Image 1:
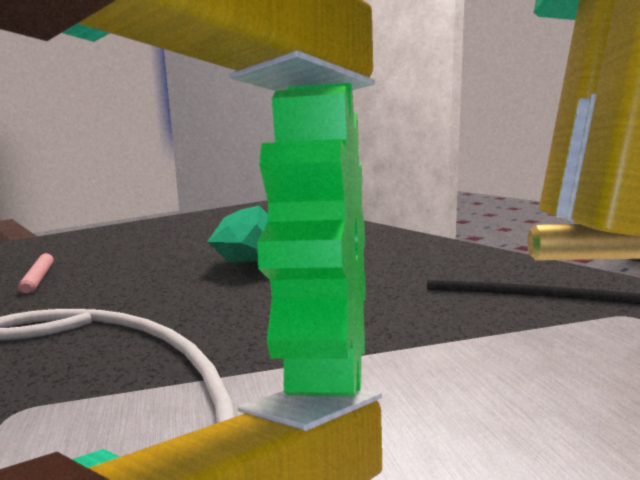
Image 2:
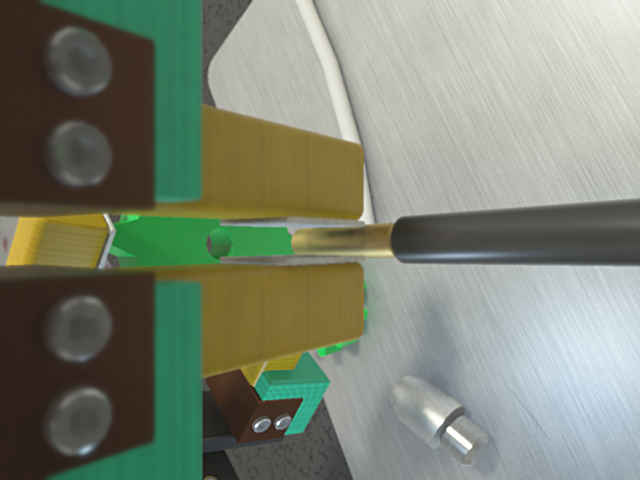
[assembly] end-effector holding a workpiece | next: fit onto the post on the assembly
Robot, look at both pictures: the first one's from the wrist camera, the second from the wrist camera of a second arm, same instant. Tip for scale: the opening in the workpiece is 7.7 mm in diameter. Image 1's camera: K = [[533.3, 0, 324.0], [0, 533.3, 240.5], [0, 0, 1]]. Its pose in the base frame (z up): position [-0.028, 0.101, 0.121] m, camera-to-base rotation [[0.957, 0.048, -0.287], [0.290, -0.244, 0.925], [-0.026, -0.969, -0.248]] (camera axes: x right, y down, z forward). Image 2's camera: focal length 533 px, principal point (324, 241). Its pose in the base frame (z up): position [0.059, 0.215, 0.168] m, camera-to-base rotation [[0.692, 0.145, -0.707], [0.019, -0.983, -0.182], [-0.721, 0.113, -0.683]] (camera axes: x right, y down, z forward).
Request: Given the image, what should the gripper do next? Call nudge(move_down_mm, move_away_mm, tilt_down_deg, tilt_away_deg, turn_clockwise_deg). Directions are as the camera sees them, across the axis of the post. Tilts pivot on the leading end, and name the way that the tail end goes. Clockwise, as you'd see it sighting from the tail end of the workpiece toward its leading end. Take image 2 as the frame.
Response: nudge(0.5, 1.2, 0, 0, 0)
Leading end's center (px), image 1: (356, 239)
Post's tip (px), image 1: (530, 242)
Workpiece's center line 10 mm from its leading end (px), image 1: (300, 240)
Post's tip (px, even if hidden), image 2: (300, 243)
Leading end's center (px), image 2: (220, 243)
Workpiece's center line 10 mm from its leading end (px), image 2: (200, 244)
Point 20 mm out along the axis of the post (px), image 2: (245, 244)
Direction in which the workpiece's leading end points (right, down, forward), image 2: [0.66, -0.02, -0.75]
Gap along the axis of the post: 29.3 mm
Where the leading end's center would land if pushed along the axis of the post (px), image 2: (295, 240)
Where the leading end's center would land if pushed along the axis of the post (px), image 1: (529, 235)
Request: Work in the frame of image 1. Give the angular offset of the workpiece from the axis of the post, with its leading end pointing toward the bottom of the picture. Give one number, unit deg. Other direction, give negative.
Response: 0
